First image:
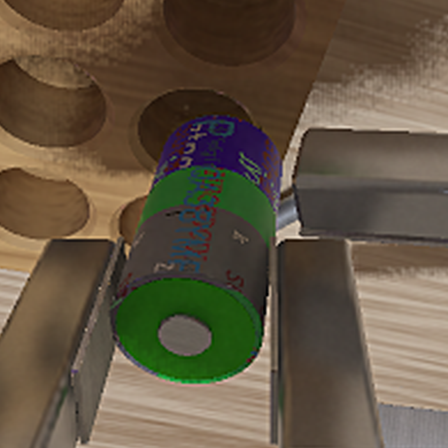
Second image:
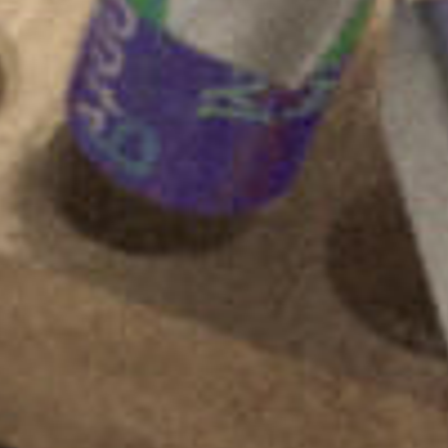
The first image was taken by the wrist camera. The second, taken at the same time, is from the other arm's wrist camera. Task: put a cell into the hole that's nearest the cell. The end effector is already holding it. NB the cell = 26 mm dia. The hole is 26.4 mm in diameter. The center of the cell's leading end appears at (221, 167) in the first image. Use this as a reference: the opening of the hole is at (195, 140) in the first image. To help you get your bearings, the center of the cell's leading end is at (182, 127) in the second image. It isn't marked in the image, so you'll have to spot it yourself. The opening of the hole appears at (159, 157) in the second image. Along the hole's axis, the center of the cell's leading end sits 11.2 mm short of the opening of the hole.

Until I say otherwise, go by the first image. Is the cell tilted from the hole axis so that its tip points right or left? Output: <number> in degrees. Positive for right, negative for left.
+5
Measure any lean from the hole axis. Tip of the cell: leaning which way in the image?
Right
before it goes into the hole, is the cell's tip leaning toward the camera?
no
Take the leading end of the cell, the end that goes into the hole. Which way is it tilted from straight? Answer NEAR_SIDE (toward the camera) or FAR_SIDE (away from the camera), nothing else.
FAR_SIDE
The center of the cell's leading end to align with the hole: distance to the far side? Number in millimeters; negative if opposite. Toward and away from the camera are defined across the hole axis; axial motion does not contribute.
+3.0
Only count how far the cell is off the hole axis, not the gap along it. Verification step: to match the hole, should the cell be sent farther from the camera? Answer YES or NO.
YES
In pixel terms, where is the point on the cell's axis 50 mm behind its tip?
(185, 331)
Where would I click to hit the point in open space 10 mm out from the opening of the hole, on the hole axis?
(193, 171)
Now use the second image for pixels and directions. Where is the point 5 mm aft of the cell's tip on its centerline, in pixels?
(196, 92)
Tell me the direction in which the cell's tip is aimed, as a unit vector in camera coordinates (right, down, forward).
[-0.24, 0.79, 0.56]
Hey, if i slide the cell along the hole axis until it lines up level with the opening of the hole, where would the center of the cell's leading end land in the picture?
(174, 201)
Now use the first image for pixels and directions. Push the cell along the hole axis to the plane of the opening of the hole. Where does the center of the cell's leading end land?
(223, 132)
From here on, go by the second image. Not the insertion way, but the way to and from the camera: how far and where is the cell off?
6.4 mm too close to the camera
